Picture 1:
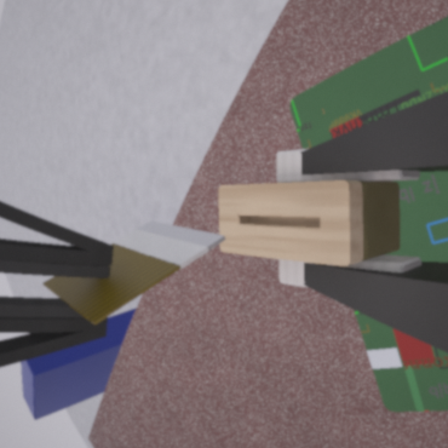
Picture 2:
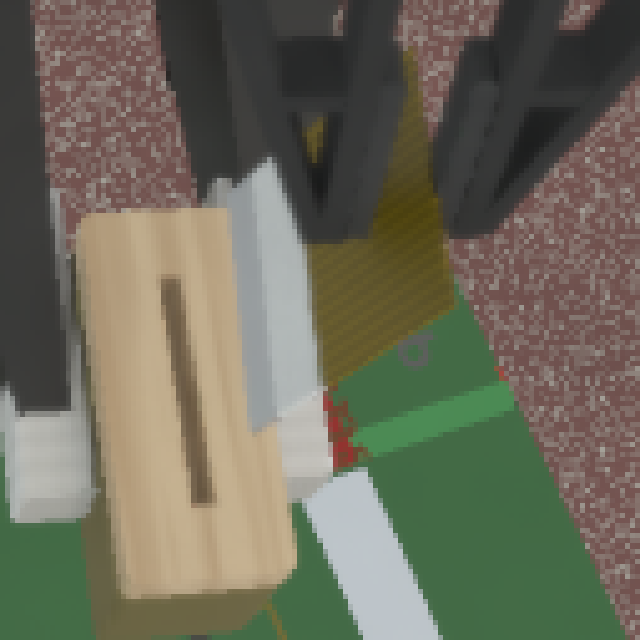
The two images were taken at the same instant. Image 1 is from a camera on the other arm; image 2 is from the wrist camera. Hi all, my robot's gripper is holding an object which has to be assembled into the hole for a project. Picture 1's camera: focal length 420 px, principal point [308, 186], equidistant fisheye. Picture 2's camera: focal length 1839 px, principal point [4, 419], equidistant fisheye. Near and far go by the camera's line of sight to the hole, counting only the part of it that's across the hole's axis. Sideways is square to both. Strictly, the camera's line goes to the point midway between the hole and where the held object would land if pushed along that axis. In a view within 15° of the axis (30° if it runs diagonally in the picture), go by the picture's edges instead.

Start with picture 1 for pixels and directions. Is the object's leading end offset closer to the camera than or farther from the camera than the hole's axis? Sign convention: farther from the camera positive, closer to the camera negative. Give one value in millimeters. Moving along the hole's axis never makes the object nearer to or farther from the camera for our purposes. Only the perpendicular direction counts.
2

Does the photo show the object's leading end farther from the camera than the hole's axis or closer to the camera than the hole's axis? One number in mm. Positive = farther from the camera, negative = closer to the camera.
2

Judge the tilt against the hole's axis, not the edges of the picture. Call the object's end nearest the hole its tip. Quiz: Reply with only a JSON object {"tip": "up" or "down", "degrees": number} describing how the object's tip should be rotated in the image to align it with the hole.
{"tip": "down", "degrees": 22}

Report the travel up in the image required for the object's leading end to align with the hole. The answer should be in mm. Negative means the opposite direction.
0

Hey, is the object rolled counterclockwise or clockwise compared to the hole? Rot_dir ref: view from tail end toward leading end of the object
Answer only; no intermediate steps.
clockwise

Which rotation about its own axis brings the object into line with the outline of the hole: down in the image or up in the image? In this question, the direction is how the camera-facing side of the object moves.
up
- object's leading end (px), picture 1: [184, 229]
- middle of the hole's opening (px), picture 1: [275, 221]
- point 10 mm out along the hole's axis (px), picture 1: [242, 224]
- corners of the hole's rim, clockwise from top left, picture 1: [238, 215], [319, 217], [319, 228], [238, 224]
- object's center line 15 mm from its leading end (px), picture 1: [119, 268]
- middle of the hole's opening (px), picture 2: [186, 387]
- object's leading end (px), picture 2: [241, 310]
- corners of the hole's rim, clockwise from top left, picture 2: [158, 276], [179, 274], [215, 503], [193, 505]
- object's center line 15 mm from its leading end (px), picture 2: [345, 235]
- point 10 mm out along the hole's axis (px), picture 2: [206, 347]
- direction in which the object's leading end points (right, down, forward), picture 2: [-0.46, 0.36, 0.82]
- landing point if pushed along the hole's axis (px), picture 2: [191, 407]
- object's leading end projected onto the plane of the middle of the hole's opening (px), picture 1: [268, 221]

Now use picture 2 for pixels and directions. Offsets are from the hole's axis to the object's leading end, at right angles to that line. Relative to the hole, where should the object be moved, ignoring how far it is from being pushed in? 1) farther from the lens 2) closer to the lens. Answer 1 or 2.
1
